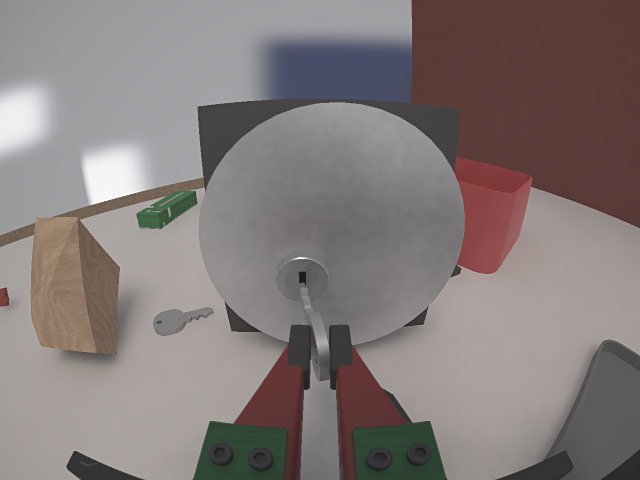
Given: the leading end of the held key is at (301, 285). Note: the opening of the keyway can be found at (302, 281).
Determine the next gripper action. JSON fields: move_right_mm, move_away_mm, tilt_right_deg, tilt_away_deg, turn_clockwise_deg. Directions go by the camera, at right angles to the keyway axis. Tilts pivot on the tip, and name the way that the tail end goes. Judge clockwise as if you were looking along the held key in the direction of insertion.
{"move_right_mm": 0.4, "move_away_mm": -1.5, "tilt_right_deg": -10, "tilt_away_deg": -8, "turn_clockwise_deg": 0}
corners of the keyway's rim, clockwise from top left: (298, 271), (305, 271), (306, 290), (299, 290)
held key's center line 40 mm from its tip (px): (323, 369)
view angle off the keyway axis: 34°
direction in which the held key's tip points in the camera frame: [-0.22, -0.54, 0.81]
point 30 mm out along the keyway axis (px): (302, 333)
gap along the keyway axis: 1 mm
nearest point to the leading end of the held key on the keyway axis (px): (302, 282)
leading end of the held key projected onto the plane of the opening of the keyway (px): (301, 284)
